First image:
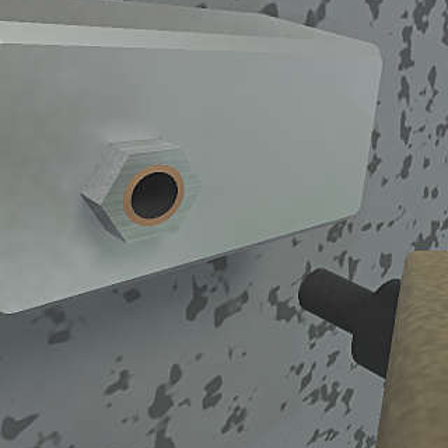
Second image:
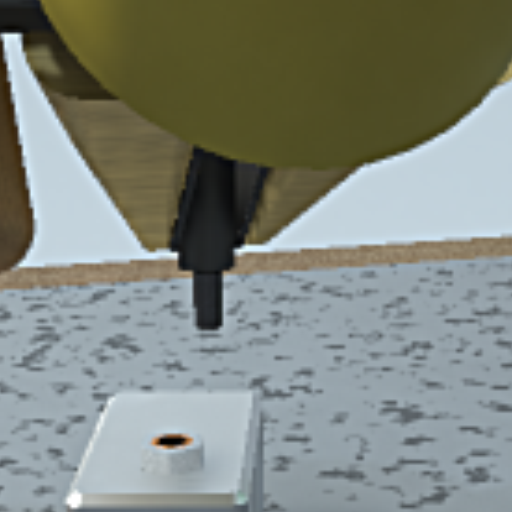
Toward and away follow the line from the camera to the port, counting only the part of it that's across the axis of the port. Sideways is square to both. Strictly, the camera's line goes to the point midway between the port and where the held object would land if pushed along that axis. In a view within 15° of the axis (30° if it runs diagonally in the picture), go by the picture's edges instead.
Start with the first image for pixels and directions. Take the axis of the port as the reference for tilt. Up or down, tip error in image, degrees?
Down 2°

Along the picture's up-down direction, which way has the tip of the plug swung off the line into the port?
Downward

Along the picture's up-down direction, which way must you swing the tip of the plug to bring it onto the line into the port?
Upward

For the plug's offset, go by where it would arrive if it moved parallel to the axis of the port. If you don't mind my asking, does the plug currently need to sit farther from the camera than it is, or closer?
closer

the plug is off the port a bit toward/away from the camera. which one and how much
away, 11.2 mm

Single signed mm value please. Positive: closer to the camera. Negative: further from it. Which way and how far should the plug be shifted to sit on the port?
11.2

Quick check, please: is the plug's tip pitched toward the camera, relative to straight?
Yes

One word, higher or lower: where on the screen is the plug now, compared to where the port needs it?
lower

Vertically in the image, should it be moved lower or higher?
Higher

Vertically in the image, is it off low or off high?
Low
